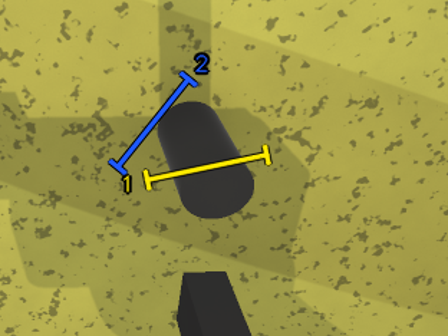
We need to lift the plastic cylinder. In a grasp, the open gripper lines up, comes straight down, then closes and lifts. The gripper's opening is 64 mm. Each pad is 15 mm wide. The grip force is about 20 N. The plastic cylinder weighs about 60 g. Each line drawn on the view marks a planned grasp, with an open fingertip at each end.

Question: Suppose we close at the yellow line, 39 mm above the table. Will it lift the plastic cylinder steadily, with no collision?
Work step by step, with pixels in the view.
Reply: Open fingertips: (147, 179) and (266, 154)
Way in: clear.
The fingers overlap it by 23 mm from their tips.
Width at the pads: 36 mm
Once gripped, the pads press on it head-on.
Weight: about 60 g
Center of mass: (201, 156), 2 mm horizontally from the middle of where it's gripped
The pads can hold that.
Answer: Yes
